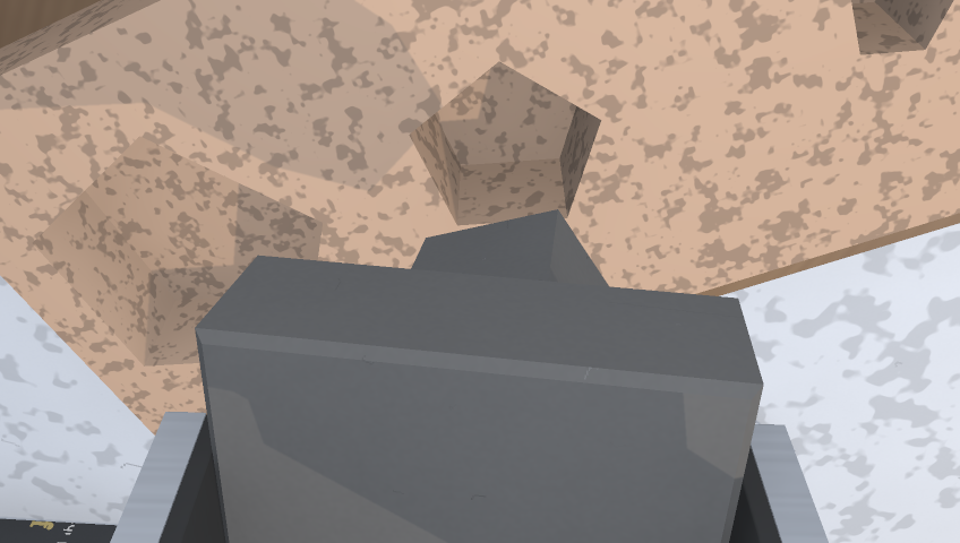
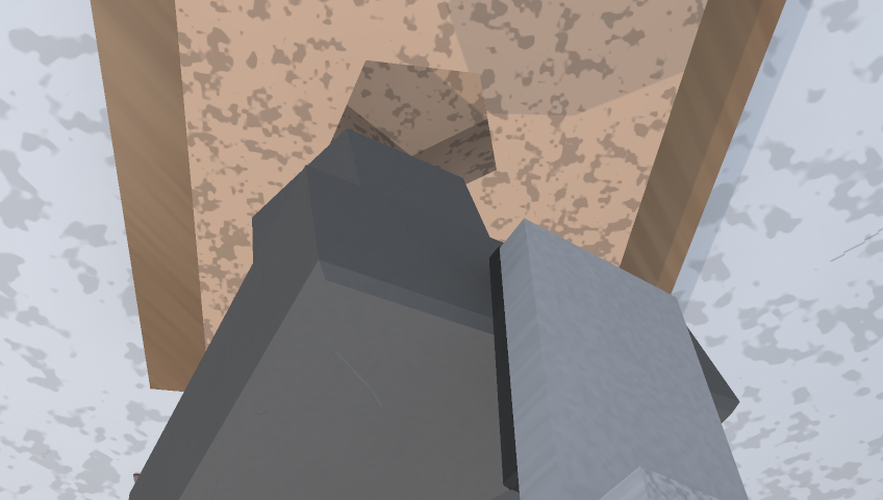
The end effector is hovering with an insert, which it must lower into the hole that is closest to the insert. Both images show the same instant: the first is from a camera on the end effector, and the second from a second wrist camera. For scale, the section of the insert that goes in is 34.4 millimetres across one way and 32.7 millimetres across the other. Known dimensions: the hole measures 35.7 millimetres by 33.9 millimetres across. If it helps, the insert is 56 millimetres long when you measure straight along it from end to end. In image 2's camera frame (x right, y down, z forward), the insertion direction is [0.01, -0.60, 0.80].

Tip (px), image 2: (364, 225)
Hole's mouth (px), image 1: (506, 155)
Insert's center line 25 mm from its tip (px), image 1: (497, 395)
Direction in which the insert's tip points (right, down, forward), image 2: [-0.21, -0.58, 0.79]
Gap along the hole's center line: 35.8 mm
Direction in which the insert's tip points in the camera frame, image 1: [0.13, -0.44, 0.89]
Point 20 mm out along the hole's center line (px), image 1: (508, 212)
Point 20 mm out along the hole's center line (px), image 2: (410, 188)
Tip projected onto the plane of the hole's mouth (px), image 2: (380, 123)
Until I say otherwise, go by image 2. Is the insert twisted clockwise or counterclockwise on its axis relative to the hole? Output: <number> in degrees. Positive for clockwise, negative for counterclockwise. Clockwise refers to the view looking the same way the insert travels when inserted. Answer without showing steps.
+24.2
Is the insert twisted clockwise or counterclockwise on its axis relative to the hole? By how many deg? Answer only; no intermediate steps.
24.2 degrees clockwise
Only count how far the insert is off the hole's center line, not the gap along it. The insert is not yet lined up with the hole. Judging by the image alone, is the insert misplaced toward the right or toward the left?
Toward the left
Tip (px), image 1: (515, 305)
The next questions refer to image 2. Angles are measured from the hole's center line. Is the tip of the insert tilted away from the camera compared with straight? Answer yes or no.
yes
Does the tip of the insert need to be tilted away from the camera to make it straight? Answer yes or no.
no
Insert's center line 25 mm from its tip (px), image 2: (387, 324)
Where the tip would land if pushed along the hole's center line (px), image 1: (511, 188)
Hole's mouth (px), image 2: (415, 136)
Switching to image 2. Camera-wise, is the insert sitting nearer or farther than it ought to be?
nearer
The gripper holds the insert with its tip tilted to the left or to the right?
The tip is tilted to the left.
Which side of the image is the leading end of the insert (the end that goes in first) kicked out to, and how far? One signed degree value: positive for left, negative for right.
12.3°
